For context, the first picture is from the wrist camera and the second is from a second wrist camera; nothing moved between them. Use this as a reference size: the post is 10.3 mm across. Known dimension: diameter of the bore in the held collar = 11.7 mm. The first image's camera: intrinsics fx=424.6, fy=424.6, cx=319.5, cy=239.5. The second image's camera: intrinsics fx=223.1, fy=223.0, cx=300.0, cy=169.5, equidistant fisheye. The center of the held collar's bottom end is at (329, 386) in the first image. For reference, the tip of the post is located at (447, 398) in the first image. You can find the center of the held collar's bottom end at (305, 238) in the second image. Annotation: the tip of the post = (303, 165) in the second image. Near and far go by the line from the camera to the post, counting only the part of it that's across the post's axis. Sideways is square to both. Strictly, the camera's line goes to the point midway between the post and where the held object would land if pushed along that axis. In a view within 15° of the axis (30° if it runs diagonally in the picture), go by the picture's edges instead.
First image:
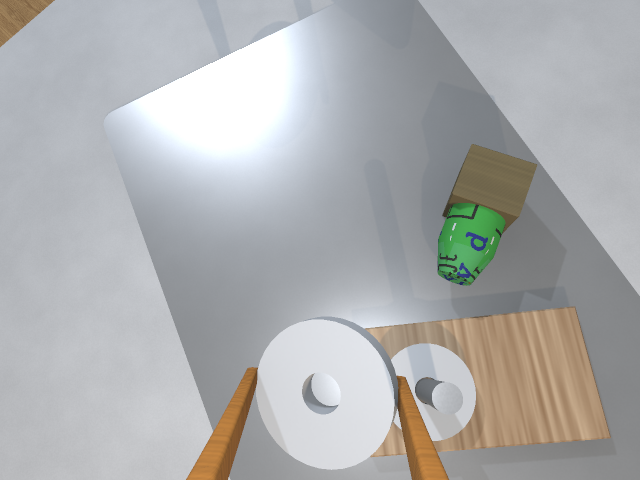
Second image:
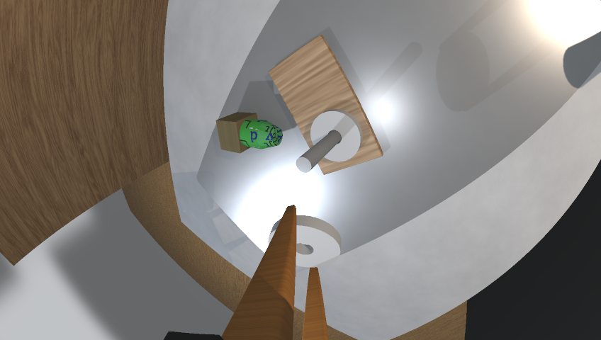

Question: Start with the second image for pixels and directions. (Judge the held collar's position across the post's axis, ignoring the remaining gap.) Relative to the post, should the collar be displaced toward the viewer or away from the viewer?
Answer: Toward the viewer

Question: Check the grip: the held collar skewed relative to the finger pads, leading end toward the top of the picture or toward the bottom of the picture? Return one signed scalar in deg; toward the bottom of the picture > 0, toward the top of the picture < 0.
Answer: -17.9

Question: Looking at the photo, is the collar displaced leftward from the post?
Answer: No

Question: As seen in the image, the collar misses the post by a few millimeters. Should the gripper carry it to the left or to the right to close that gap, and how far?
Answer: To the left, 29.4 mm

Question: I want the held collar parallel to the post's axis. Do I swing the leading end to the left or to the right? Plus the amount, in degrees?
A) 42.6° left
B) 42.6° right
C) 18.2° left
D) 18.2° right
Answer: D

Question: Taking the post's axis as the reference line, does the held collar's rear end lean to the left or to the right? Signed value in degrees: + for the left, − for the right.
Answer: -18.2
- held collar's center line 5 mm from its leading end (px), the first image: (324, 390)
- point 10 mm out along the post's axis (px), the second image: (295, 172)
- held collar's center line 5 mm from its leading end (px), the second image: (304, 245)
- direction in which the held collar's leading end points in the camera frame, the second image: [0.19, -0.57, 0.80]
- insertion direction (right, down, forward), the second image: [0.48, -0.44, 0.76]
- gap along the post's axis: 21.5 mm
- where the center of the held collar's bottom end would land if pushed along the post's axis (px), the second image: (320, 217)
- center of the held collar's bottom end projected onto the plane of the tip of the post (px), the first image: (335, 383)
